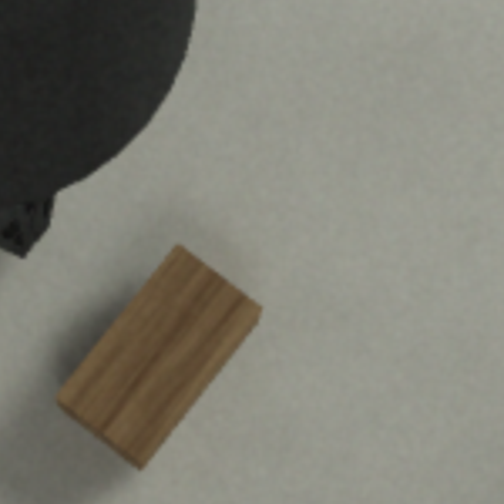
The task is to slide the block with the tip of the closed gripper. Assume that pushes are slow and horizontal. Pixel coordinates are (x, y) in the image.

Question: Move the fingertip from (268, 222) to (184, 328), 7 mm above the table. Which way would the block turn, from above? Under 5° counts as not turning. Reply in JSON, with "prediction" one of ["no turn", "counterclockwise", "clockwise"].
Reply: {"prediction": "no turn"}
